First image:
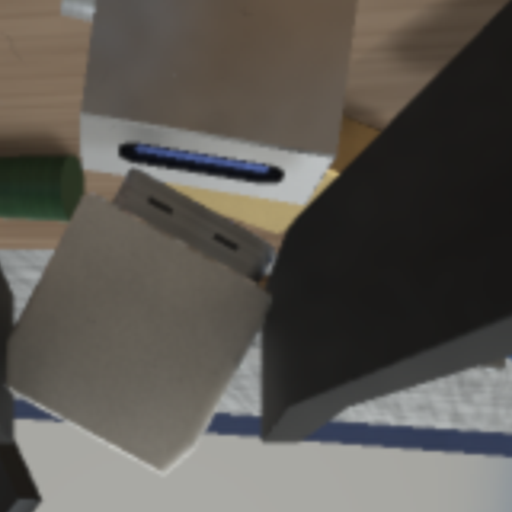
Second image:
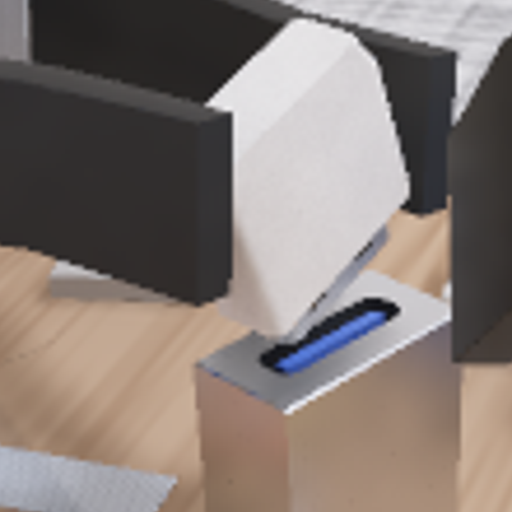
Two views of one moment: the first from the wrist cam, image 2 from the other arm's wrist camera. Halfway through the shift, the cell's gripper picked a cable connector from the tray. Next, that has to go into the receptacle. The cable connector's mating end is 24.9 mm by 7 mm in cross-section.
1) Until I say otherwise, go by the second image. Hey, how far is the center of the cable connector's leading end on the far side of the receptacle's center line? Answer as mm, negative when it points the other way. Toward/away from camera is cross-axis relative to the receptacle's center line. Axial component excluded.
1.9
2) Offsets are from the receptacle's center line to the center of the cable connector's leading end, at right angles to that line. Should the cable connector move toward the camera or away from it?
toward
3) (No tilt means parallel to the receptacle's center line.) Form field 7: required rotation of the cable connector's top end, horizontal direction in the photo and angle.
Right, 11°
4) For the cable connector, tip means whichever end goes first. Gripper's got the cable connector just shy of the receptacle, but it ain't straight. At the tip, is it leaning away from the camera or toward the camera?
Away
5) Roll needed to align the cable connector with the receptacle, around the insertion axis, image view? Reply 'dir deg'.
cw 4
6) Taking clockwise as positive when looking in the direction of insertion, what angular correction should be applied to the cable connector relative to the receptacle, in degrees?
4°
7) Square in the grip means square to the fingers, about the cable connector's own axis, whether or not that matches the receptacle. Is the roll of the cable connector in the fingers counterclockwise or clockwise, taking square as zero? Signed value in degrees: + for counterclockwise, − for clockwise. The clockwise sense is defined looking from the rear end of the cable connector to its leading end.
1
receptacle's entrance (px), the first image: (201, 164)
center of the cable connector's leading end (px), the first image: (202, 212)
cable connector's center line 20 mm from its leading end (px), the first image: (138, 332)
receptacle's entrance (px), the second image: (331, 334)
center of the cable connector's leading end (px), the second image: (326, 281)
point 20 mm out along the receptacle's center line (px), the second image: (327, 210)
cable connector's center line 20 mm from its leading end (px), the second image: (293, 183)
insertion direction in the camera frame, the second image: [0.08, 0.75, 0.65]
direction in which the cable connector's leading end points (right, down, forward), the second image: [0.28, 0.49, 0.82]
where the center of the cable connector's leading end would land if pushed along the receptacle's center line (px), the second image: (328, 327)
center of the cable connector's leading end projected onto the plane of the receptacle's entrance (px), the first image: (209, 160)
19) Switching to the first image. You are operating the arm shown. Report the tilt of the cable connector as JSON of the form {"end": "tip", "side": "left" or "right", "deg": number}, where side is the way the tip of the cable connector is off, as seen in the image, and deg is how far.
{"end": "tip", "side": "right", "deg": 21}
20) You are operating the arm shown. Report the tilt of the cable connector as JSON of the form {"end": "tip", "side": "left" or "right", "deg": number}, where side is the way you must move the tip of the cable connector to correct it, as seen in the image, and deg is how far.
{"end": "tip", "side": "left", "deg": 21}
